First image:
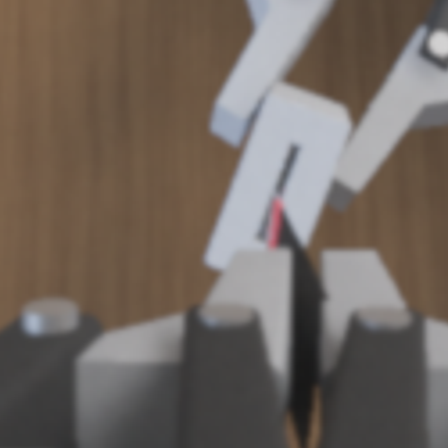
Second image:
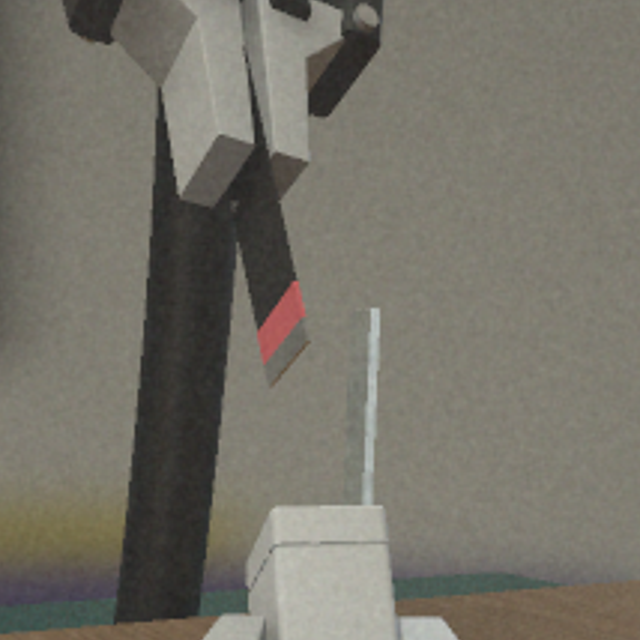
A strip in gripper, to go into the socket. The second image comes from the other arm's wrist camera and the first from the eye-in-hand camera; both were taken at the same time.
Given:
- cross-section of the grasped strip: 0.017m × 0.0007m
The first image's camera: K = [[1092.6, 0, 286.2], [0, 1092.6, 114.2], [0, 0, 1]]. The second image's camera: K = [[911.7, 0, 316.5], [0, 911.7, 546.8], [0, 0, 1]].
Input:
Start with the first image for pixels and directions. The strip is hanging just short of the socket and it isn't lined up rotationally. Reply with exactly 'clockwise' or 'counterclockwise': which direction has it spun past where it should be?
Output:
counterclockwise

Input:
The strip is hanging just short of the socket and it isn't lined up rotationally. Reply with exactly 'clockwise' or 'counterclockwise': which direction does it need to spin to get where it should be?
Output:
clockwise

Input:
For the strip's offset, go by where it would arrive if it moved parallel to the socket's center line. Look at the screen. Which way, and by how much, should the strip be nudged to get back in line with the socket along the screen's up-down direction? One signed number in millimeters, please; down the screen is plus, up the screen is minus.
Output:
-3.2 mm

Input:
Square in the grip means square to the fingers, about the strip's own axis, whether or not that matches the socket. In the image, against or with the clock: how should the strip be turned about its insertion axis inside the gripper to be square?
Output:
against the clock

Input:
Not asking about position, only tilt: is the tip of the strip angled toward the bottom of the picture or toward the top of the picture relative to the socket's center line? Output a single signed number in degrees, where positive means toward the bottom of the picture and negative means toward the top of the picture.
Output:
-1.8

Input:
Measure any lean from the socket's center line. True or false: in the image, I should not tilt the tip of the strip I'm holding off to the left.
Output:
True

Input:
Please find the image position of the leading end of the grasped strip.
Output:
(267, 249)

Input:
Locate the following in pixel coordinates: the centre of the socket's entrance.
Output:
(277, 194)

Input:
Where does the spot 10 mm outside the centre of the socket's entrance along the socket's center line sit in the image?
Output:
(276, 204)

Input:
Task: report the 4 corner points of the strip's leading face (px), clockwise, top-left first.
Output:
(272, 192), (277, 193), (262, 306), (257, 305)

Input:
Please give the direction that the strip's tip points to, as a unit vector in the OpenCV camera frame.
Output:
[-0.11, -0.13, 0.99]

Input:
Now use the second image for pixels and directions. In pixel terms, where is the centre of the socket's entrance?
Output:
(308, 536)

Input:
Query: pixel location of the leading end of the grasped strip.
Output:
(288, 365)

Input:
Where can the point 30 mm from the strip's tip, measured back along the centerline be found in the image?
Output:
(252, 198)

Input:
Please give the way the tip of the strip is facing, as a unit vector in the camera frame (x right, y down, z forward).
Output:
[0.20, 0.96, -0.20]

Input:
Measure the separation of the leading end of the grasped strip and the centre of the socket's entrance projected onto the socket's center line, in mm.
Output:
29.2 mm

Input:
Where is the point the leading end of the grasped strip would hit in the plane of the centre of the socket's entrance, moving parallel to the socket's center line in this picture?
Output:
(302, 542)

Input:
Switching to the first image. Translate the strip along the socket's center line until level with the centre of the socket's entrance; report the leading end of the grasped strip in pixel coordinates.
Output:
(273, 212)

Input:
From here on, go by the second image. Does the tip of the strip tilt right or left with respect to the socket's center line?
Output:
Right

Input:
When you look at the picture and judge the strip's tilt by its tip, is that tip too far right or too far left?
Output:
The tip is too far right.
